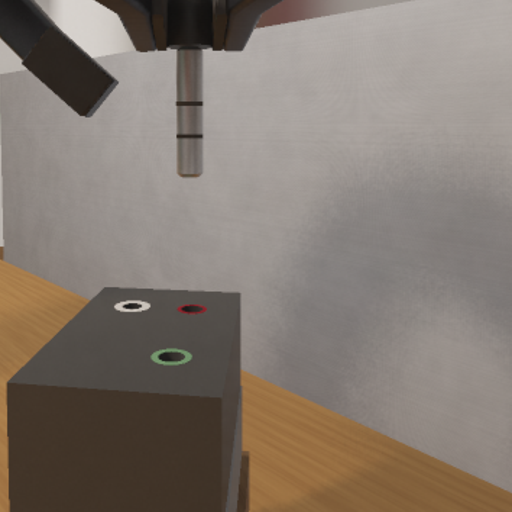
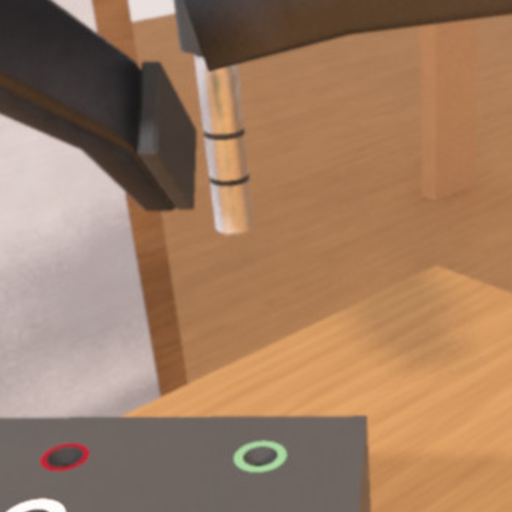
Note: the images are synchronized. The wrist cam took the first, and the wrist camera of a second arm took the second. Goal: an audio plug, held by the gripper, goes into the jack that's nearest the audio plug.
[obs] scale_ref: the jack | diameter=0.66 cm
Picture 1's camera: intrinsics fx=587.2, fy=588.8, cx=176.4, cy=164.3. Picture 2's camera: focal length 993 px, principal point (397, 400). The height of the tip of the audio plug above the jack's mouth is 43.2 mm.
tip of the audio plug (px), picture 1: (189, 176)
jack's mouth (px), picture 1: (171, 356)
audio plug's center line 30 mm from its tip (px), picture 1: (189, 47)
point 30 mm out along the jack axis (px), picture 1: (171, 232)
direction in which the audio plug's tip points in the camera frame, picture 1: [0.00, 1.00, 0.07]
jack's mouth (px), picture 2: (260, 456)
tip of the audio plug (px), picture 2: (235, 231)
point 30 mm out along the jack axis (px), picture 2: (244, 313)
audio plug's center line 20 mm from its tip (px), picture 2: (222, 112)
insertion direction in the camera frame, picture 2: [0.02, 0.85, 0.53]
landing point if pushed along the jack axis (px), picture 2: (259, 443)
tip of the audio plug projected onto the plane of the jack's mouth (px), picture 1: (190, 356)
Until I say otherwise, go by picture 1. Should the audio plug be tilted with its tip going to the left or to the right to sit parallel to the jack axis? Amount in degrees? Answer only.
0.0°
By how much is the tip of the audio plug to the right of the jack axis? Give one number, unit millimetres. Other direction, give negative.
4
